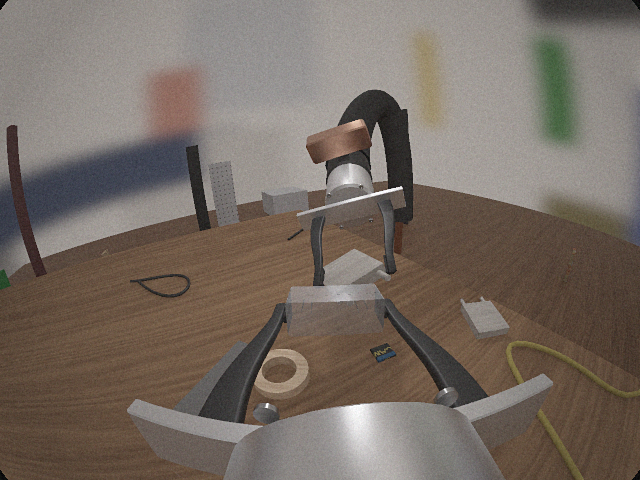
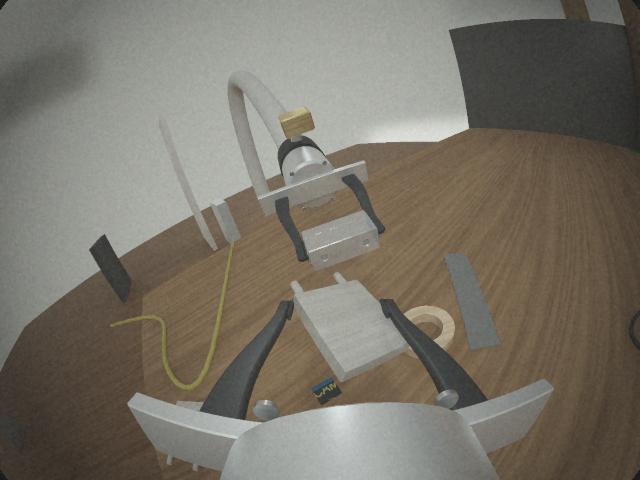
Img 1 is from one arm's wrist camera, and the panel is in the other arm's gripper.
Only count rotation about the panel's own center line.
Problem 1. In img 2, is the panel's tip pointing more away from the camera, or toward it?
away

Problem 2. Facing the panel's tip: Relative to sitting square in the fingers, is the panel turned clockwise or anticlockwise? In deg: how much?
10° anticlockwise

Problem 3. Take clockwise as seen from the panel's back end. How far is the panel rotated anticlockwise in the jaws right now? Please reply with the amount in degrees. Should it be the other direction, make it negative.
-10
